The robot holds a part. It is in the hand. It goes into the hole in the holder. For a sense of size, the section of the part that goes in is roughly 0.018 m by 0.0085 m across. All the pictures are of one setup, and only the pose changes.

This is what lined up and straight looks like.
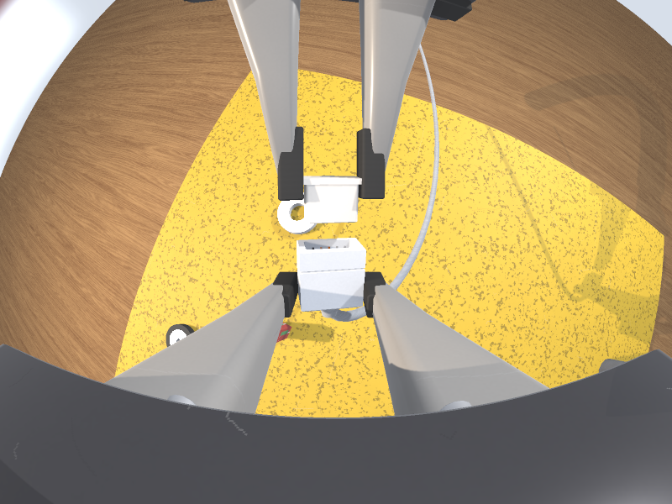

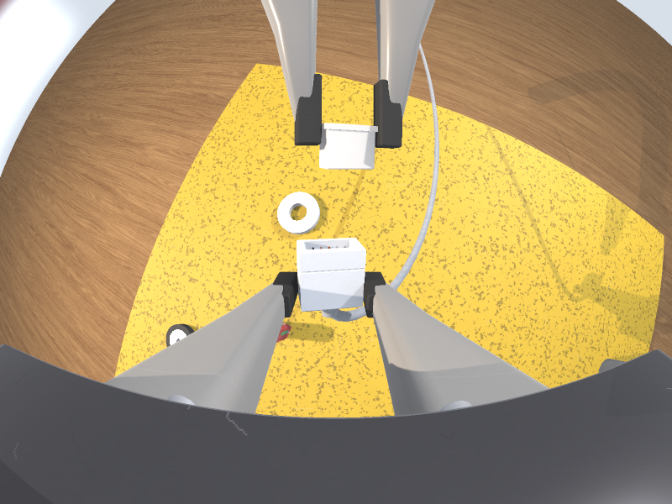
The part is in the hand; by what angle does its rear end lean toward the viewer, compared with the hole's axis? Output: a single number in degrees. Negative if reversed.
0
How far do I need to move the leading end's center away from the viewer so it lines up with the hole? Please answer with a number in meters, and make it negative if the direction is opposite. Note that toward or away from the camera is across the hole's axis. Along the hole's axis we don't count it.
-0.003
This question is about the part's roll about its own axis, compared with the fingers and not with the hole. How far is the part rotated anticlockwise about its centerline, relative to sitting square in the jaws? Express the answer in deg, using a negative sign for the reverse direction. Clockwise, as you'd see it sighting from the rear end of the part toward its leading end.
10
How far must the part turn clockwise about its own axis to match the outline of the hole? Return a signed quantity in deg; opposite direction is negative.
10
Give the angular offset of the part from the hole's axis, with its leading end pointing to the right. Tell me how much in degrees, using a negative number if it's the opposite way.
0
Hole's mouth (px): (329, 244)

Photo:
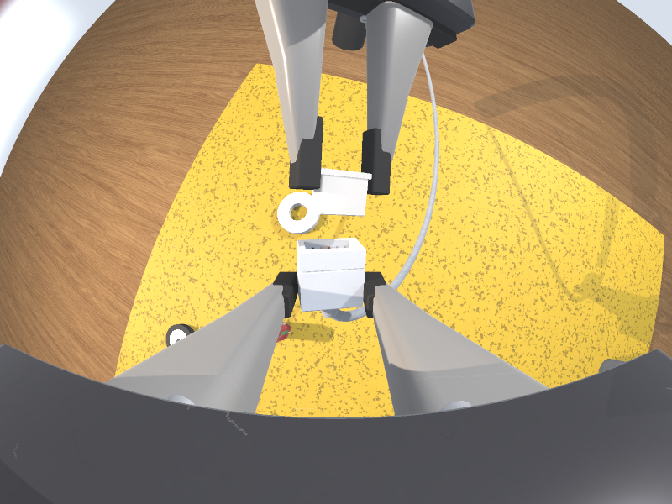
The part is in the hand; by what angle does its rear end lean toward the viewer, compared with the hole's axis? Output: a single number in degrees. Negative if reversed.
-7
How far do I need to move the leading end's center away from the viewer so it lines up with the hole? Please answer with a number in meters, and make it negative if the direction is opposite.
-0.001
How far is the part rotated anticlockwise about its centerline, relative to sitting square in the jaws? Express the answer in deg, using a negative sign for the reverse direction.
-3
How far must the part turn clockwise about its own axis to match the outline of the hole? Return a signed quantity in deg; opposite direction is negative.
13
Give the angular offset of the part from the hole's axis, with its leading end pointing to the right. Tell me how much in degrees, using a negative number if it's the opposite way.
-4
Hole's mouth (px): (329, 244)

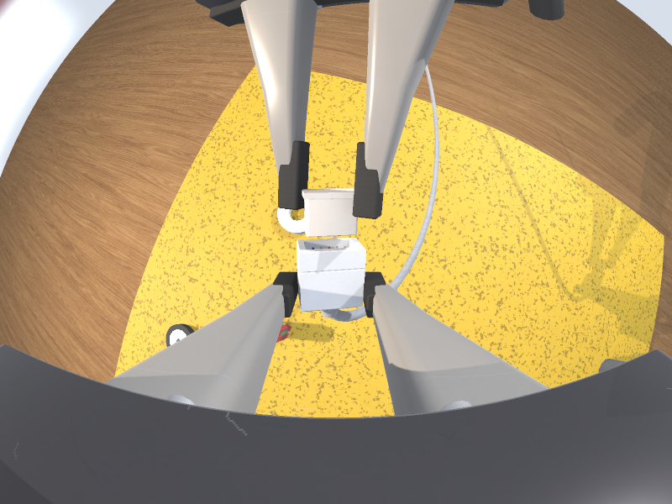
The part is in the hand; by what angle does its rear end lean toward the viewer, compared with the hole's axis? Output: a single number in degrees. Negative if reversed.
0
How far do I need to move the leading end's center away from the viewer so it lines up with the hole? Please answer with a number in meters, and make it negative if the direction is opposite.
0.000
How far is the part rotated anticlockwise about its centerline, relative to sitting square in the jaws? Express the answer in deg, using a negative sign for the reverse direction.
31
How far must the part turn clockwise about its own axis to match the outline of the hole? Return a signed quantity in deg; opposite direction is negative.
0
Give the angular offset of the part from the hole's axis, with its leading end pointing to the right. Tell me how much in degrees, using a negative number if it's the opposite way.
0
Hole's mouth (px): (329, 244)

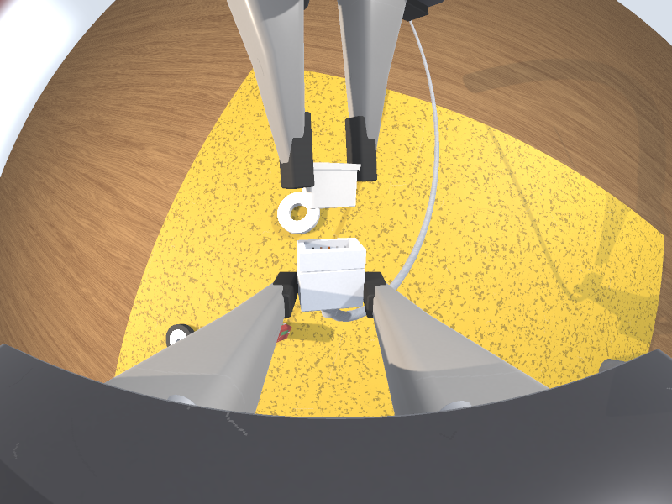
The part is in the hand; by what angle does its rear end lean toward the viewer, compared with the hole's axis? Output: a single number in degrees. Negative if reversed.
-2
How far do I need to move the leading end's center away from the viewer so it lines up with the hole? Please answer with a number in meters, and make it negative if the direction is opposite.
-0.002
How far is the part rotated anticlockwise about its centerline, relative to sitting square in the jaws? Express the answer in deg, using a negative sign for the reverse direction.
-10
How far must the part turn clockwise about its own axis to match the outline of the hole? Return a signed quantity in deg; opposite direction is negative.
16
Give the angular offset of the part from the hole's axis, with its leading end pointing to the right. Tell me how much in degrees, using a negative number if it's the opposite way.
-1
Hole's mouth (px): (329, 244)

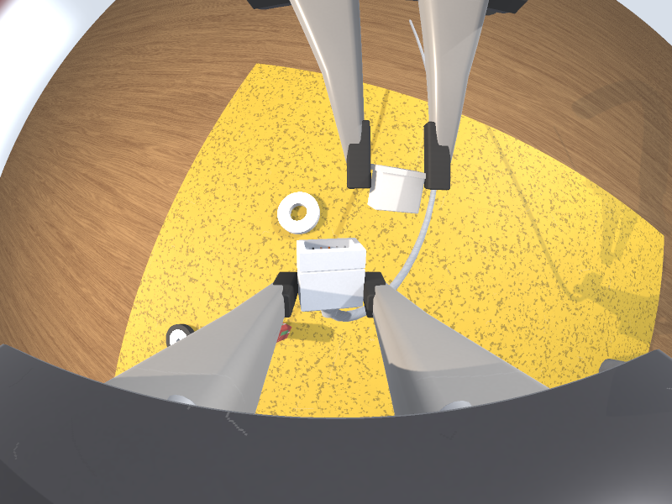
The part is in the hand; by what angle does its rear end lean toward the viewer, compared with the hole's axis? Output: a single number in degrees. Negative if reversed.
-1
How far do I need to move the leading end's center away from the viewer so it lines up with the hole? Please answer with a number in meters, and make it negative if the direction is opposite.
-0.006
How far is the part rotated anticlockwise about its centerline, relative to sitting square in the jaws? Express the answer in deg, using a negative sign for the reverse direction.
21
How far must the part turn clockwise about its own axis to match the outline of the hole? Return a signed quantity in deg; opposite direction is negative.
4
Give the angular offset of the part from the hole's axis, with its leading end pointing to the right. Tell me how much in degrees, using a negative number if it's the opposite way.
-6
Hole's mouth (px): (329, 244)

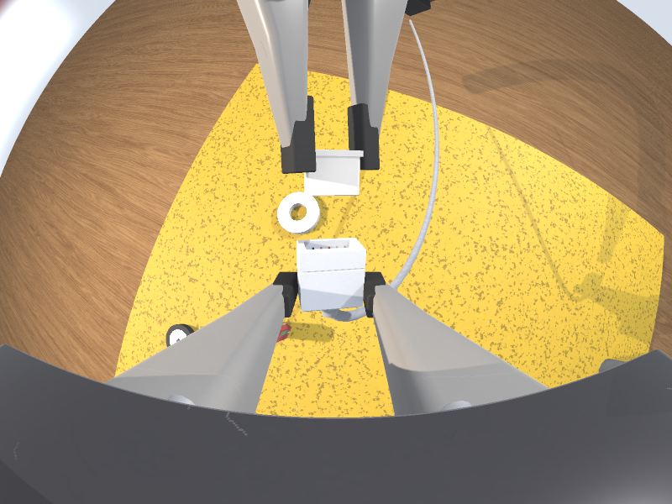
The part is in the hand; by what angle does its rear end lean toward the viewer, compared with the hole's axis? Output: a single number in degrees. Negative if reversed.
0
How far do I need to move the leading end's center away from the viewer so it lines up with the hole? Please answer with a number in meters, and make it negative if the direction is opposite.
0.000
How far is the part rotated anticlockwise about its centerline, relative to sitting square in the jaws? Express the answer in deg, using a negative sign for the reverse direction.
-26
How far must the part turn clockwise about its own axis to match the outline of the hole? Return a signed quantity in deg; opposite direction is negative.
0
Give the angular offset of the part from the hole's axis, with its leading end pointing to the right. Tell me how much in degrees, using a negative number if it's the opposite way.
0
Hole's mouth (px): (329, 244)

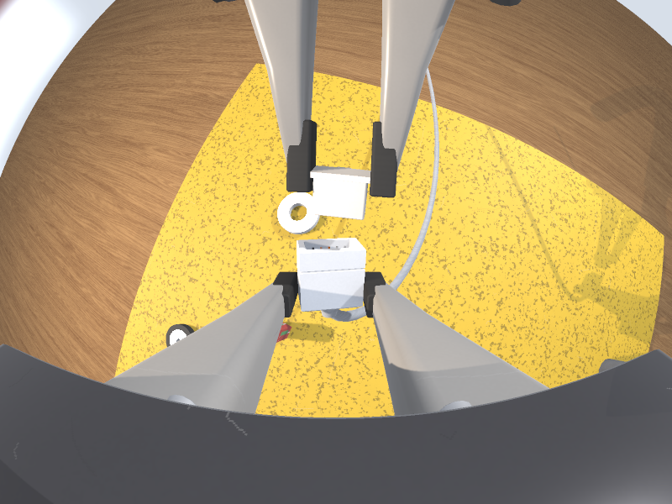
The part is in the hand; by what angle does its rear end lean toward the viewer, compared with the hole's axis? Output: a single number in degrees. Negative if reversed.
11
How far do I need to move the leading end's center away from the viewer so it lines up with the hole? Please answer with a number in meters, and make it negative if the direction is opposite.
0.000
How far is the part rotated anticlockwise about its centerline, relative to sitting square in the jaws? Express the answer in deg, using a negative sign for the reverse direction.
1
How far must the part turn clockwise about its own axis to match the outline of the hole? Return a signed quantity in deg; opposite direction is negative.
-20
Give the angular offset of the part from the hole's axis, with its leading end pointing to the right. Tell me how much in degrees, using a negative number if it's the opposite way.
-2
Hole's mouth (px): (329, 244)
